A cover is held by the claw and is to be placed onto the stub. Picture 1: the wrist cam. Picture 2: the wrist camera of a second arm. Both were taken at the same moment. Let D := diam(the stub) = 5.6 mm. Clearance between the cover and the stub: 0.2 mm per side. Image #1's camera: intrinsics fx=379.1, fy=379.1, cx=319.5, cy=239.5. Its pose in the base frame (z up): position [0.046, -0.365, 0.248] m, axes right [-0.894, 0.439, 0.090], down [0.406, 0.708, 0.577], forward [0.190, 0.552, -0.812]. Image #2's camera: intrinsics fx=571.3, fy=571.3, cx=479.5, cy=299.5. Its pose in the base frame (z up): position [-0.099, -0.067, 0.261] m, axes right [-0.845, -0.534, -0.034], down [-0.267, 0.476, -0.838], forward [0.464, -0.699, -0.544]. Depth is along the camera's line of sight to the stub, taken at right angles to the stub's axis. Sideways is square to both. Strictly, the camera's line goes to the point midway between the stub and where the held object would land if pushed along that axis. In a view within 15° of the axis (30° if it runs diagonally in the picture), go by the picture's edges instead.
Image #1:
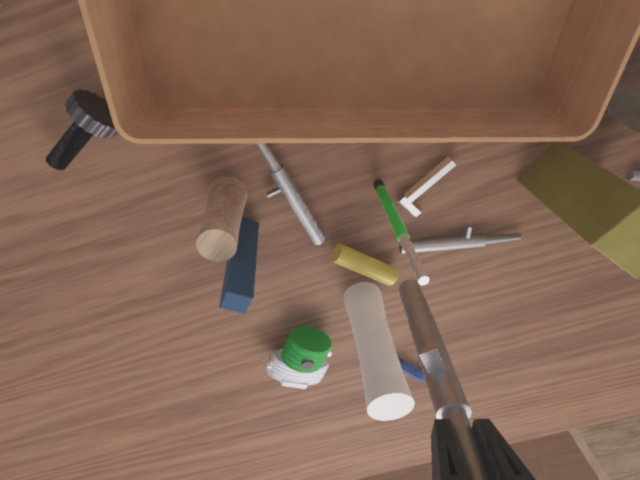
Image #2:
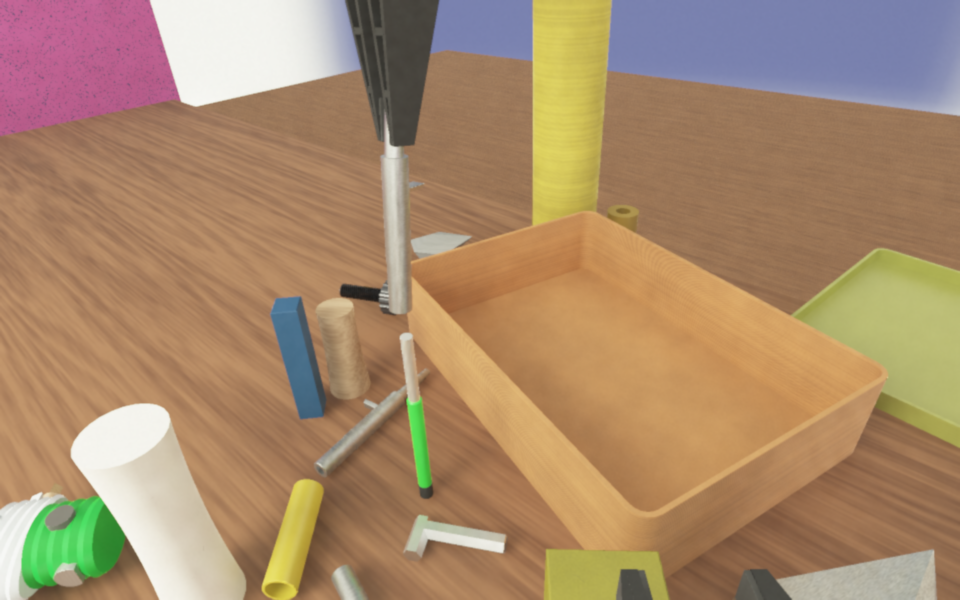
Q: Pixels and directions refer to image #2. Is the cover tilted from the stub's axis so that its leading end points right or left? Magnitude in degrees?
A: Left, 5°

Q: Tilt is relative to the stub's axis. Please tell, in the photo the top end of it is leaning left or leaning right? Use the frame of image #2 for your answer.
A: right

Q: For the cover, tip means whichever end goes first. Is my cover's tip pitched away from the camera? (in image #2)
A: No.
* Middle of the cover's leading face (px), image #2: (400, 309)
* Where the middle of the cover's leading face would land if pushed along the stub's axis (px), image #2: (402, 323)
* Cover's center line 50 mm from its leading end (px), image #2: (396, 202)
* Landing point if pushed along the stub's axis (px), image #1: (404, 277)
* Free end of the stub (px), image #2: (406, 336)
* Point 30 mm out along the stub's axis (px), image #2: (398, 279)
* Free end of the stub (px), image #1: (423, 280)
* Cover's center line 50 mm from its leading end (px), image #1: (437, 368)
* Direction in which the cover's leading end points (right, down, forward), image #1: [0.00, -0.48, 0.88]
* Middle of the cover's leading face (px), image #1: (409, 288)

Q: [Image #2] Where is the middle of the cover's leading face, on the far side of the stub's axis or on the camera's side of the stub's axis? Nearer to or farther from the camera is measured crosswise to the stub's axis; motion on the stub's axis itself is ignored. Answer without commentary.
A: Far side

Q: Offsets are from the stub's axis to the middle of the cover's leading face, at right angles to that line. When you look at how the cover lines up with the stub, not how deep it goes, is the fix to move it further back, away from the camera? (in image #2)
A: No
